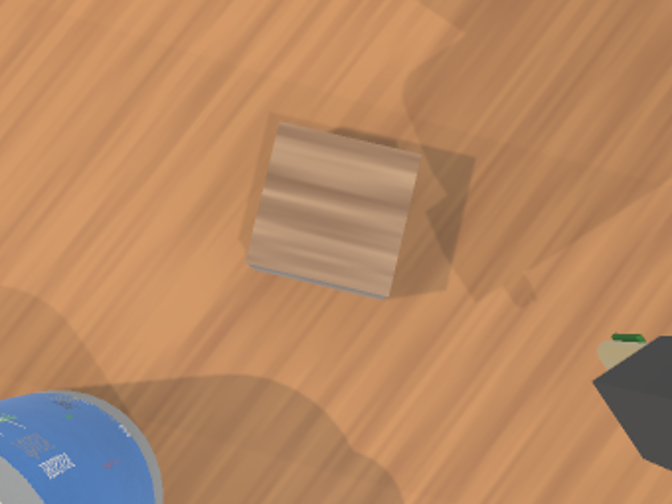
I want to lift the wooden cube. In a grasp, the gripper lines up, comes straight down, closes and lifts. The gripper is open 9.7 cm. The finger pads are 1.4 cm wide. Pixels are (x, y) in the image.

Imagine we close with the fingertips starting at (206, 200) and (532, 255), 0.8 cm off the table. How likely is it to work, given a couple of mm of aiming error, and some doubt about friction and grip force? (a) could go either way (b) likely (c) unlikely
b
